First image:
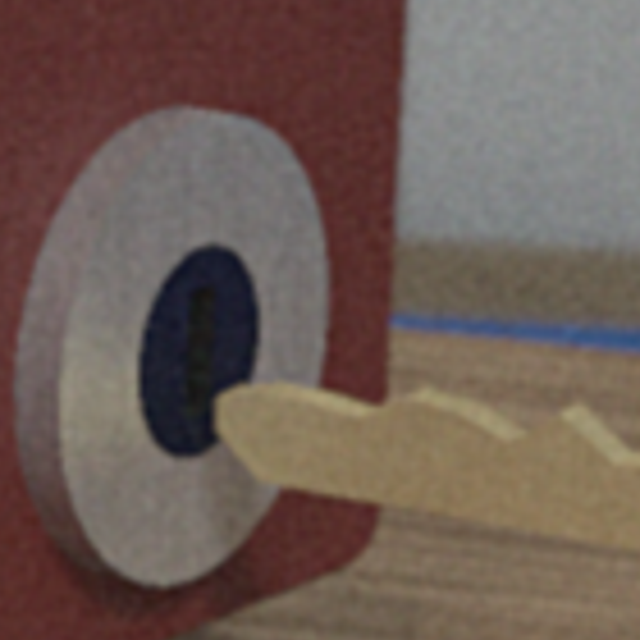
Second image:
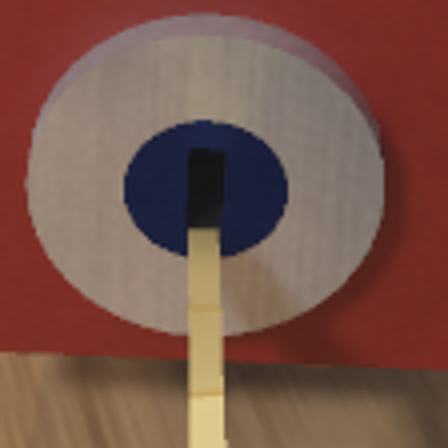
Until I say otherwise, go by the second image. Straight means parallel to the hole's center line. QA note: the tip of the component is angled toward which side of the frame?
Left
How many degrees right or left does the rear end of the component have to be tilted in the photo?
2° left.
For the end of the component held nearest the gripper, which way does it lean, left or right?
right
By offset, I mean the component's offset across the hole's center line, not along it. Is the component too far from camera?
Yes
